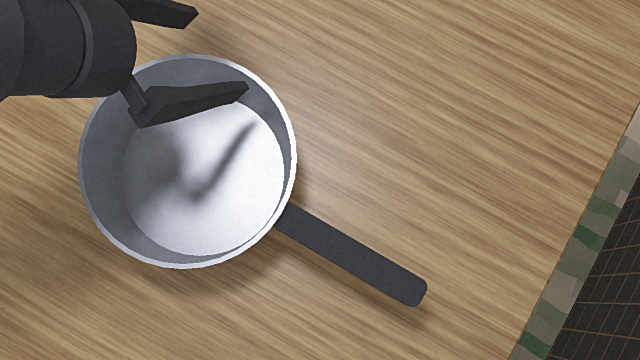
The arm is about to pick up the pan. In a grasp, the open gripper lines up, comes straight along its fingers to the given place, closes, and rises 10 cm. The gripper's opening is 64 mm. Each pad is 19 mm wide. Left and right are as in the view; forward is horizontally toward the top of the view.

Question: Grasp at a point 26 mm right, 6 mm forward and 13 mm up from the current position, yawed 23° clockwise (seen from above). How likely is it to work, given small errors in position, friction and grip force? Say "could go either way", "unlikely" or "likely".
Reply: unlikely
